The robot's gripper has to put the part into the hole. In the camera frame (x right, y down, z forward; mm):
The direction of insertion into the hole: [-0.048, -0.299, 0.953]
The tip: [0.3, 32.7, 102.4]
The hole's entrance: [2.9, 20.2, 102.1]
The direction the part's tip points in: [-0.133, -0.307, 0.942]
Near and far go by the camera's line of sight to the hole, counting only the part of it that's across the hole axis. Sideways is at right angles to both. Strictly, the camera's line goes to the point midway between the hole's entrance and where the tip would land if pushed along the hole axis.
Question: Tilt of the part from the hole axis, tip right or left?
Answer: Left
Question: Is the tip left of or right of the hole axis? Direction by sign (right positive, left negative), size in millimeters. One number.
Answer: -3.9
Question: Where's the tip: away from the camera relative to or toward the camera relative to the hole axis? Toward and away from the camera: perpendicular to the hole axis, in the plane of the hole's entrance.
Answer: Away
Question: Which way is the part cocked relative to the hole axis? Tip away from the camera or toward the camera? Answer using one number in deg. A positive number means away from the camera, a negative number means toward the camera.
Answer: -1
